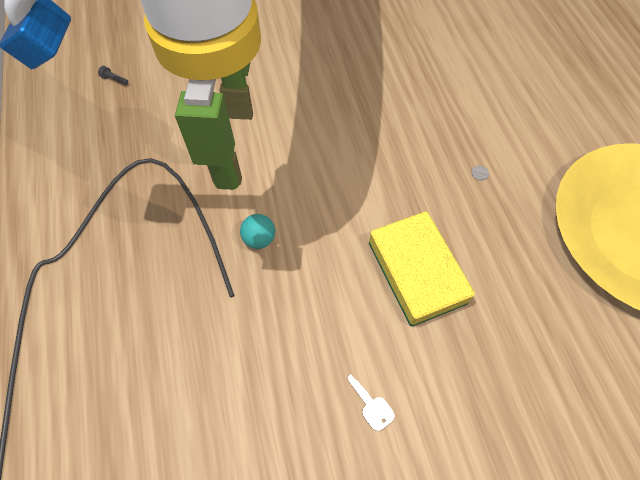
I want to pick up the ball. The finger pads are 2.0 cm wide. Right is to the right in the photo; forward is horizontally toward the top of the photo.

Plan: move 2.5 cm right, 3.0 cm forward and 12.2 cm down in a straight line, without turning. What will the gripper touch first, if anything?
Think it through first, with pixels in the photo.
Path of the gripper's tip: (234, 146) to (276, 195)
Height above the table: 15.1 cm to 2.9 cm
After 12.1 cm, a finger hits the ball at (260, 222).
Answer: The ball
